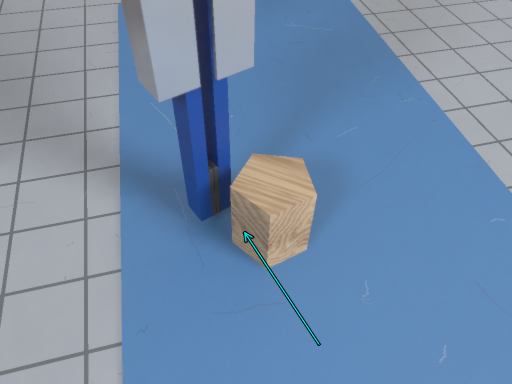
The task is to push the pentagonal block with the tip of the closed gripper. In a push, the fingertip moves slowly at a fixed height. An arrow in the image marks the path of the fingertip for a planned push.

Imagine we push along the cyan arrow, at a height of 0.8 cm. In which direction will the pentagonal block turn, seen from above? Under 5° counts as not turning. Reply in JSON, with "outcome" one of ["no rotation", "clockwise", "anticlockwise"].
{"outcome": "clockwise"}
